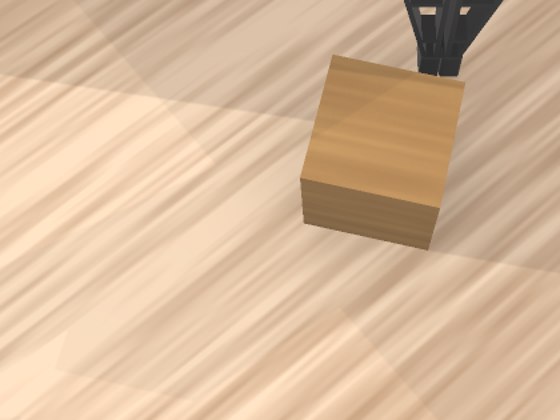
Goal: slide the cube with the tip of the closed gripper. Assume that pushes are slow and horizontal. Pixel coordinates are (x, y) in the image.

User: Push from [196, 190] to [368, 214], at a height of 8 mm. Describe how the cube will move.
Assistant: It slides, and turns counterclockwise by about 45° (seen from above).

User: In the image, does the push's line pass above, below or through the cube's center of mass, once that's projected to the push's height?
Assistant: Below it

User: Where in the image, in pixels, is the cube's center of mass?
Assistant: [381, 155]

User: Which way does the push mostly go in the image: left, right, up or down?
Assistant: right
